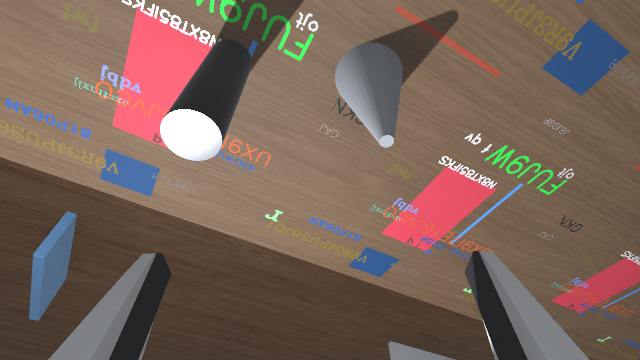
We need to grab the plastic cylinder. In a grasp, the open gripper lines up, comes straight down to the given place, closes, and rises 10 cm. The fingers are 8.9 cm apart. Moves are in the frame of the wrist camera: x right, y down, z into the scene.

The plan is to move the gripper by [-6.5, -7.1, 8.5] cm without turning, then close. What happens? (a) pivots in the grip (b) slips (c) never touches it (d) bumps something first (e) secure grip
e

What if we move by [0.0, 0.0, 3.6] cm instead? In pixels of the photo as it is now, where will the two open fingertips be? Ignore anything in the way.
[207, 241] and [431, 240]

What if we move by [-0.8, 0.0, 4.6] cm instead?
[195, 237] and [403, 236]

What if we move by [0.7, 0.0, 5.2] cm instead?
[234, 235] and [434, 234]

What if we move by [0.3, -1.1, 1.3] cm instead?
[193, 220] and [459, 219]

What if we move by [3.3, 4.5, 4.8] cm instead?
[291, 340] and [497, 338]

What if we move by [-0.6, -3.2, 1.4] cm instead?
[167, 158] and [432, 156]
